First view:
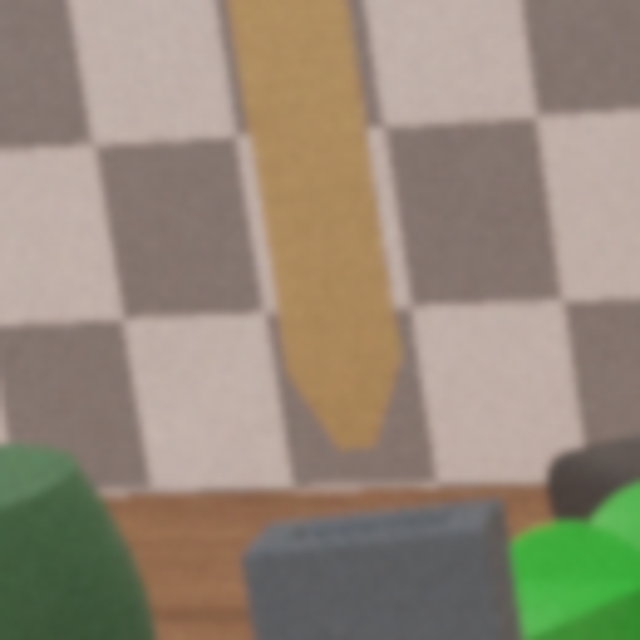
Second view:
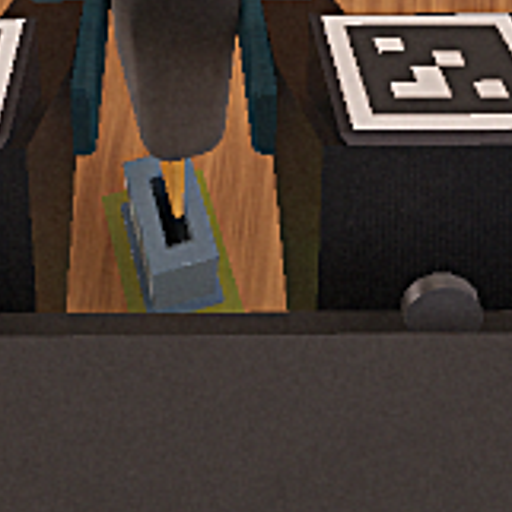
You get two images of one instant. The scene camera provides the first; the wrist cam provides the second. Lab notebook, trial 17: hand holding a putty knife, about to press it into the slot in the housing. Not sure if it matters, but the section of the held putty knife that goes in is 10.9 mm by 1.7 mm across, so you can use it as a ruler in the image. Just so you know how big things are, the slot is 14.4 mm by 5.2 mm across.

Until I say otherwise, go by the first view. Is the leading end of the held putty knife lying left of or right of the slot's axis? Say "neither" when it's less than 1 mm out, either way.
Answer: neither
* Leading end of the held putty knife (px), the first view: [357, 447]
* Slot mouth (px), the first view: [373, 524]
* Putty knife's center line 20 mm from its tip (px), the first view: [325, 239]
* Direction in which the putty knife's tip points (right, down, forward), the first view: [0.12, 0.94, 0.31]
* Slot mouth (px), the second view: [169, 207]
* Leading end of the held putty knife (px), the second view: [171, 199]
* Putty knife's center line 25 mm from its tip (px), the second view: [171, 164]
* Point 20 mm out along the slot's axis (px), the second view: [168, 181]
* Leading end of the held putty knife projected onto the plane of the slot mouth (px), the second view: [171, 208]
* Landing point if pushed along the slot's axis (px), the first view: [369, 525]
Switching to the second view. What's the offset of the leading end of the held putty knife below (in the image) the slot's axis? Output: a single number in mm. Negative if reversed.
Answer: 0
